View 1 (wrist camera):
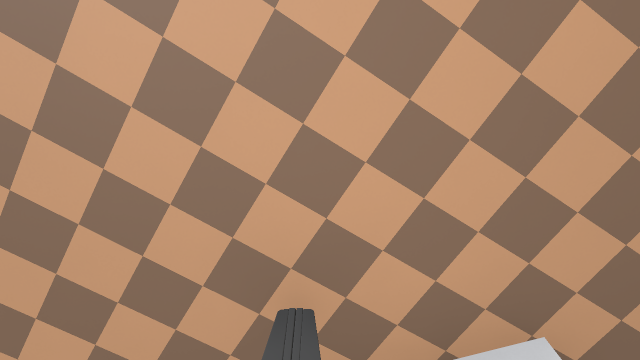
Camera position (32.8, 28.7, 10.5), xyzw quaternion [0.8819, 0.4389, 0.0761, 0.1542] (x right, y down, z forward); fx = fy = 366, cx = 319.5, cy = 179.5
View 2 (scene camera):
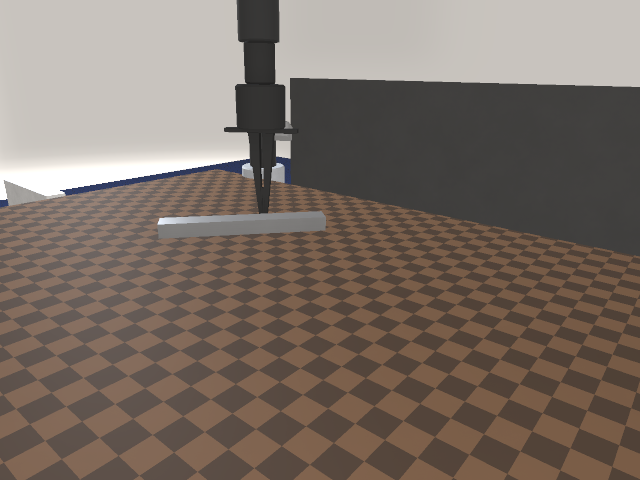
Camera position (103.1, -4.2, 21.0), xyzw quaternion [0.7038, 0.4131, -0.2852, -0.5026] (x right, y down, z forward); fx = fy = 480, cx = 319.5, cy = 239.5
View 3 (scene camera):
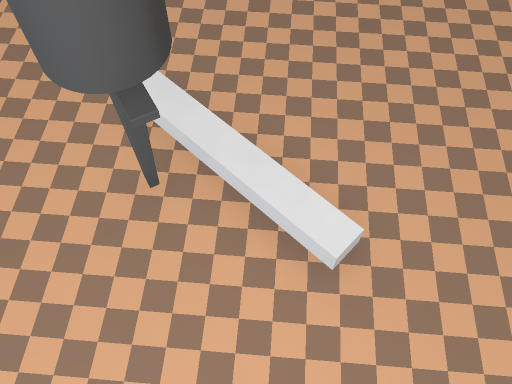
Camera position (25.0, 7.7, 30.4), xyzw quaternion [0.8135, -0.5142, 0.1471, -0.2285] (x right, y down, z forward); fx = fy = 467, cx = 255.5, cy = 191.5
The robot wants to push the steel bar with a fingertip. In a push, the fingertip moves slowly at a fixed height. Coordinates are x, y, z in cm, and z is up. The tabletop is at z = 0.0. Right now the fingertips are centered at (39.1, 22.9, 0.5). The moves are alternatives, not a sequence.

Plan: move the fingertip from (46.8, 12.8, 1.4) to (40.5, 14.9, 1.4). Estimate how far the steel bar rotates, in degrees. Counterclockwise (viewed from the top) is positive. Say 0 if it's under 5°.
-18

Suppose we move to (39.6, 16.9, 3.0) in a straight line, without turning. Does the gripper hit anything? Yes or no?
No

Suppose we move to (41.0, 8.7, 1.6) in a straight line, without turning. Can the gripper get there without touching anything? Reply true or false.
false
